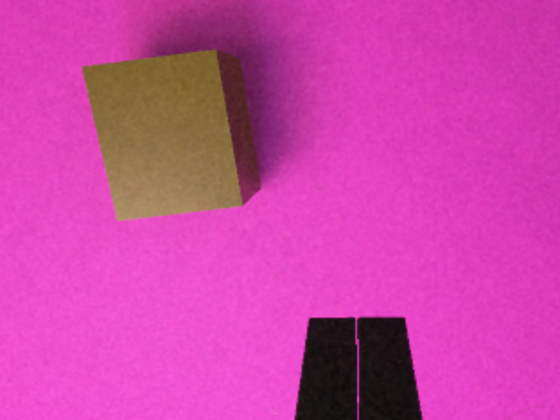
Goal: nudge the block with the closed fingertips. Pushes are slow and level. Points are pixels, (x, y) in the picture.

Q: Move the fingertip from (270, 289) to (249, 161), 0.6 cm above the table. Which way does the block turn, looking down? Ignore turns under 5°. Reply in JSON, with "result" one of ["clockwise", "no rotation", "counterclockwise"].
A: {"result": "counterclockwise"}
